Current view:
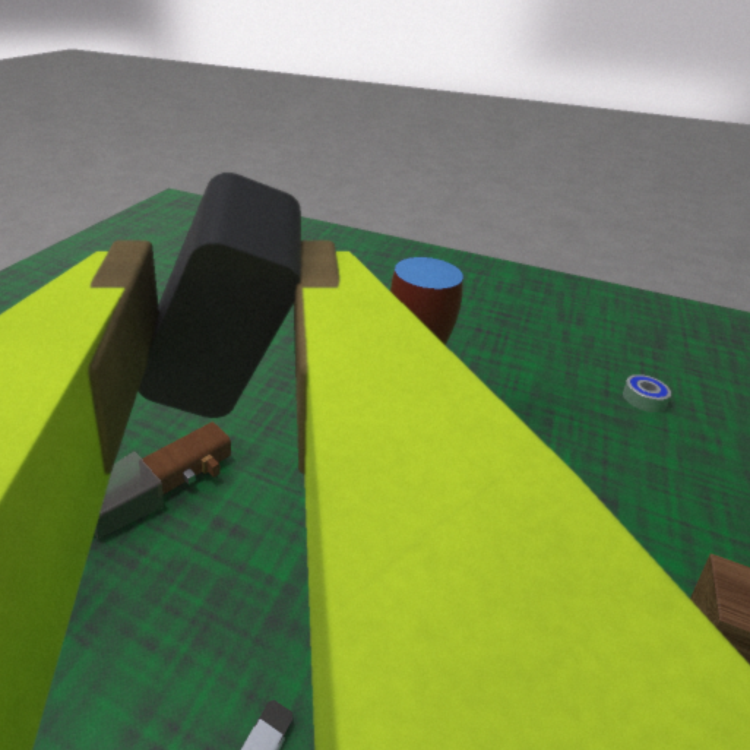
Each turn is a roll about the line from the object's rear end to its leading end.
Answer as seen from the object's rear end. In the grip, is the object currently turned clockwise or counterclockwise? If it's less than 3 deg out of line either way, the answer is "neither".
clockwise

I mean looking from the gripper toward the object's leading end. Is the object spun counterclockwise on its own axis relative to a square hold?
no
